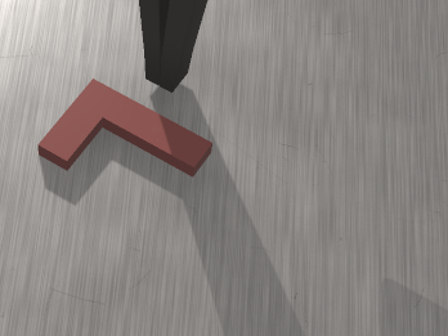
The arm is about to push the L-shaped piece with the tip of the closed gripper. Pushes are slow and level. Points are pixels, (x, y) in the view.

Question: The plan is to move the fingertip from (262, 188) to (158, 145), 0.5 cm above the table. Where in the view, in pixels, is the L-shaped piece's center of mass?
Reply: (120, 129)

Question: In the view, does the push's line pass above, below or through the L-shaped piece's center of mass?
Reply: Through it

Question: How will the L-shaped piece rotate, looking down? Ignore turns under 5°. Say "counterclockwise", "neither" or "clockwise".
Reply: neither
